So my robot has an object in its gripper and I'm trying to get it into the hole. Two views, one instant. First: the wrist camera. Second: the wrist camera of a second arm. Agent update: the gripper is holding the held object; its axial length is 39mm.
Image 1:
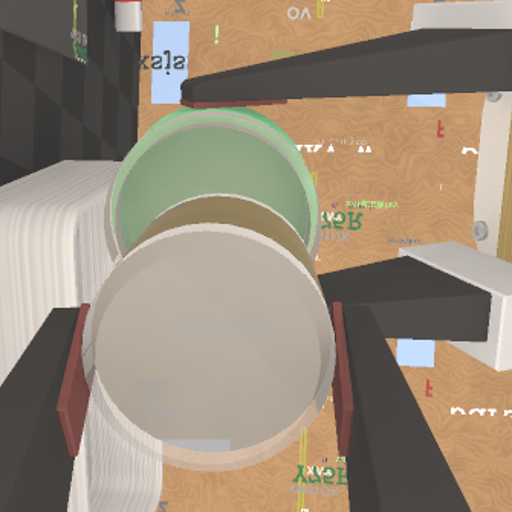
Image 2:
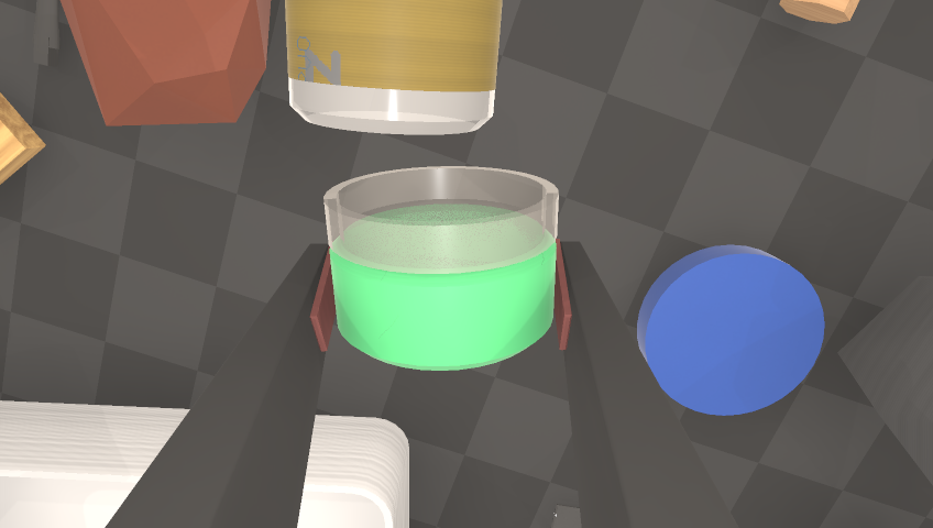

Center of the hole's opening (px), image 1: (212,226)
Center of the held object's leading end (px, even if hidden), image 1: (221,285)
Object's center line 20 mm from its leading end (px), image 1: (215,317)
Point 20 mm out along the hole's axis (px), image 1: (208,258)
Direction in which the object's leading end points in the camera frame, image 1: [0.03, -0.28, 0.96]
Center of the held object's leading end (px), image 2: (393,121)
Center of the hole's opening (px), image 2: (441,190)
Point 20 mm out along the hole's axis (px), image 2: (437,62)
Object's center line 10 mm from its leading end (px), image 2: (394,53)
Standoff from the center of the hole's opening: 11.5 mm
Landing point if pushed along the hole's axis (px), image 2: (397,193)
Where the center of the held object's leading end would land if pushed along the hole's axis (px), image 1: (222,265)
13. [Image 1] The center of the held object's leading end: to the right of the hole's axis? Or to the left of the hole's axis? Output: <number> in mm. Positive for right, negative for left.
2.4
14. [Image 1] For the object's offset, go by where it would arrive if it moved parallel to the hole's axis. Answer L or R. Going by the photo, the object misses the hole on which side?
R
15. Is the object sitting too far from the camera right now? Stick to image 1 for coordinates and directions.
Yes
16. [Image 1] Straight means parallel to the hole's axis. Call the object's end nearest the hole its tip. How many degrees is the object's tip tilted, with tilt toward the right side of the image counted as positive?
2°
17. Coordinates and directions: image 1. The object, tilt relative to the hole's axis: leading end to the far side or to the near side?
Far side
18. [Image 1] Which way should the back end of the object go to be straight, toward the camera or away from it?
Away from the camera, by 4°.
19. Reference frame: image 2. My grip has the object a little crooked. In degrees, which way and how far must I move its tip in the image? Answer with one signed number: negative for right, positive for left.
-5°
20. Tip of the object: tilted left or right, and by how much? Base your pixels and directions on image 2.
Left by 5°
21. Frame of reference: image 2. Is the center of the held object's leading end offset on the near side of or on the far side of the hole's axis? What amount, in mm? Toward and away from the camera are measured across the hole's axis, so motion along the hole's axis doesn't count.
0.8 mm to the near side
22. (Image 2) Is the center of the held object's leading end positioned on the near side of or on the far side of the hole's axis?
Near side
